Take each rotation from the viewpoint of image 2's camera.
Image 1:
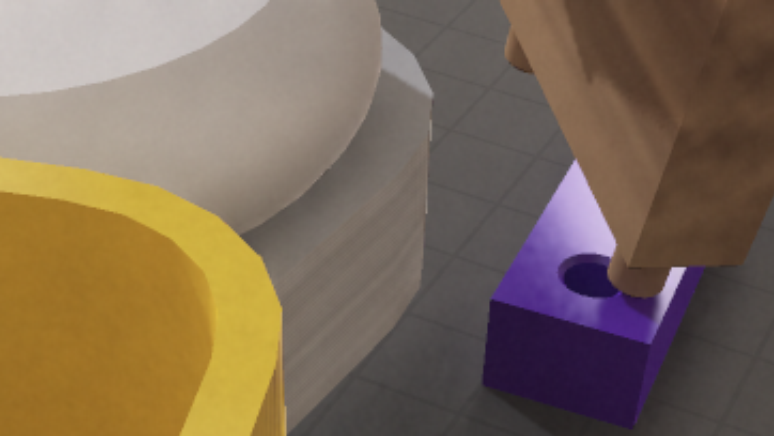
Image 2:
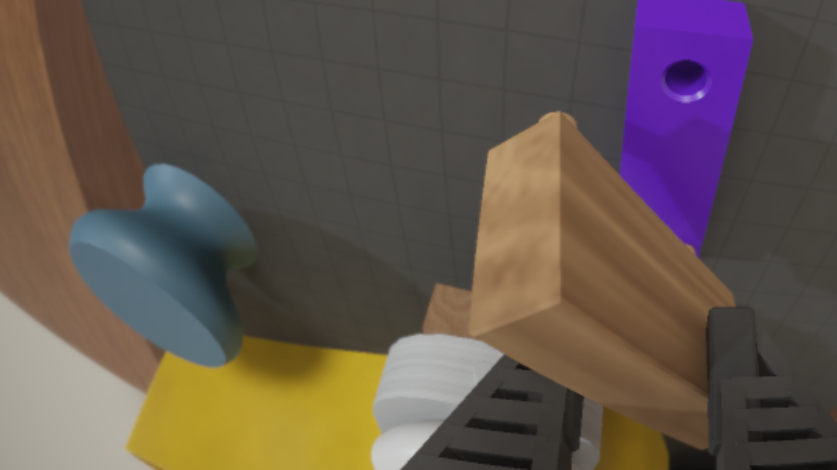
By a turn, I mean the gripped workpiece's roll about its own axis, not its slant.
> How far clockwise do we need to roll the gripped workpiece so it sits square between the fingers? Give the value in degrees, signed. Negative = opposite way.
29

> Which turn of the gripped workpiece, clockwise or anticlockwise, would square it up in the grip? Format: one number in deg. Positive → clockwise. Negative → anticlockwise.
29
